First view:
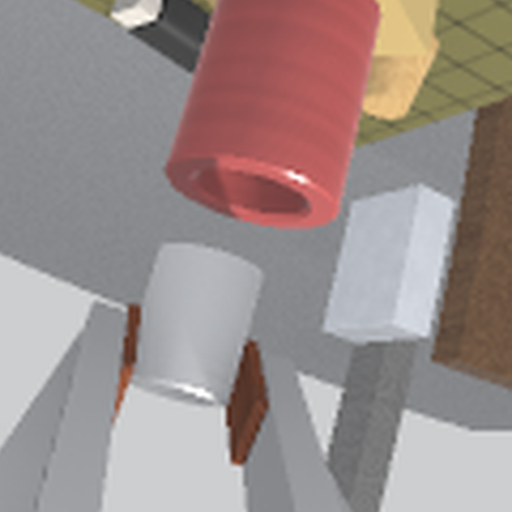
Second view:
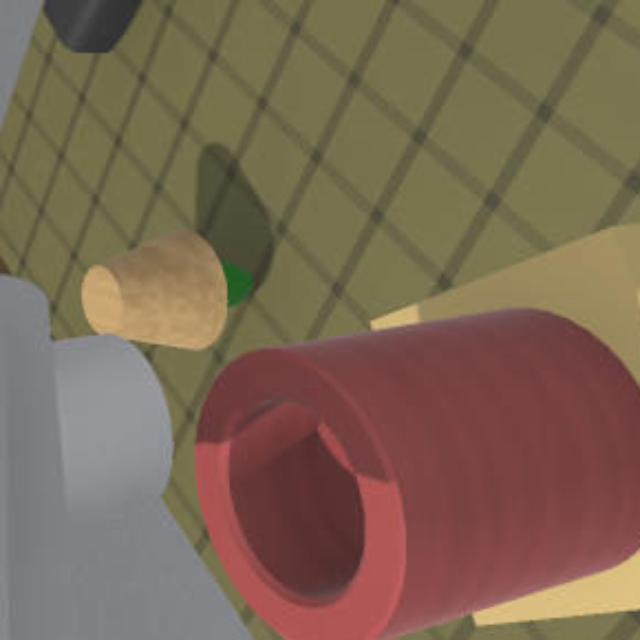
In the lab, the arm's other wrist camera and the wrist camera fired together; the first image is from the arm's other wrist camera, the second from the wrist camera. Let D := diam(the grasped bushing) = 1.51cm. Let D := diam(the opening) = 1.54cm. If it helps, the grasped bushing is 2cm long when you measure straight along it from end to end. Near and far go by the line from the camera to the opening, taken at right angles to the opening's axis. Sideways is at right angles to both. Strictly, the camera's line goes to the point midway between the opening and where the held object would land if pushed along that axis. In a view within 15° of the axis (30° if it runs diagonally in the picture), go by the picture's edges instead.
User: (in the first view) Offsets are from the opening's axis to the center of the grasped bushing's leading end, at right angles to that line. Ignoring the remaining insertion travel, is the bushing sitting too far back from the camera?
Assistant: Yes.
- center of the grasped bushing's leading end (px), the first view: [211, 262]
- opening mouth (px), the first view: [250, 195]
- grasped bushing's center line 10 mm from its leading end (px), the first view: [192, 328]
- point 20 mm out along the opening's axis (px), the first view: [209, 340]
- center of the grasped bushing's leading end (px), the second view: [118, 421]
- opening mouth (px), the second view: [286, 498]
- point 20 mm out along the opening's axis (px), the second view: [76, 548]
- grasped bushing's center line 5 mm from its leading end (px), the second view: [69, 430]
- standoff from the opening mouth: 6.5 mm
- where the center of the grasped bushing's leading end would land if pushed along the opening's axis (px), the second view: [178, 410]
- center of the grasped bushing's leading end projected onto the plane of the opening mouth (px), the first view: [223, 221]
